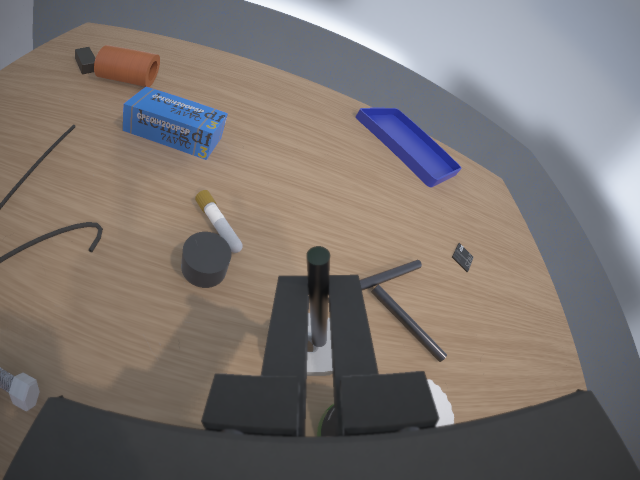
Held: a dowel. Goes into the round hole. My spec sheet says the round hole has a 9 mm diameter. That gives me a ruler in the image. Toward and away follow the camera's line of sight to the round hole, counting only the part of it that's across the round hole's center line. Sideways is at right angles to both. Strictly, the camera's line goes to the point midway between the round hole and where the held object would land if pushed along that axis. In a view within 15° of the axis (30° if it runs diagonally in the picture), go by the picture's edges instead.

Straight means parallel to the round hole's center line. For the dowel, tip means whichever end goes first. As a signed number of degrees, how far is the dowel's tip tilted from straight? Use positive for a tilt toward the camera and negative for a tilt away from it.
-17°
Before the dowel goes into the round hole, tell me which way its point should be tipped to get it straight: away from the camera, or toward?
Toward
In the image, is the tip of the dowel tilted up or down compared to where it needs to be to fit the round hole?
down
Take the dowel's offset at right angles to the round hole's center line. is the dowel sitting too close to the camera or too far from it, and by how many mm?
too far from the camera, 4 mm
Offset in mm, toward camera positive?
-4 mm
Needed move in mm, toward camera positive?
4 mm
